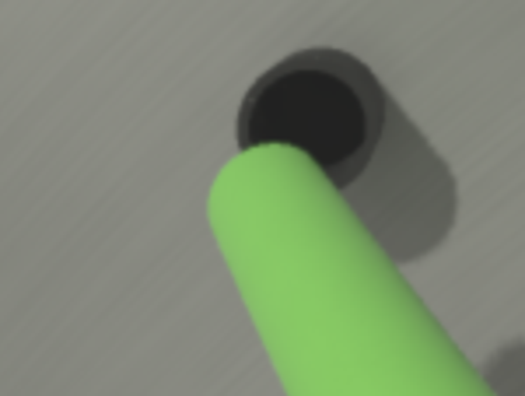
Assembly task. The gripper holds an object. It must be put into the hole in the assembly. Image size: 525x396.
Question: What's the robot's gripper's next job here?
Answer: Tilt the object's back end 19° left and 9° up in the image, pivoting on its tip. Move the object 2.0 mm right and 4.9 mm up in the image. Then push it straight in.
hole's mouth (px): (306, 128)
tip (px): (268, 203)
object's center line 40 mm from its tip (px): (353, 344)
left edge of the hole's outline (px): (248, 134)
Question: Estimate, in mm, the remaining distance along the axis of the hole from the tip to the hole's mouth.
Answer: Unclear from nearly end-on: probably 14 to 31 mm. A side view would settle it.
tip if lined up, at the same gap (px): (280, 163)
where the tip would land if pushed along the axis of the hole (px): (296, 162)
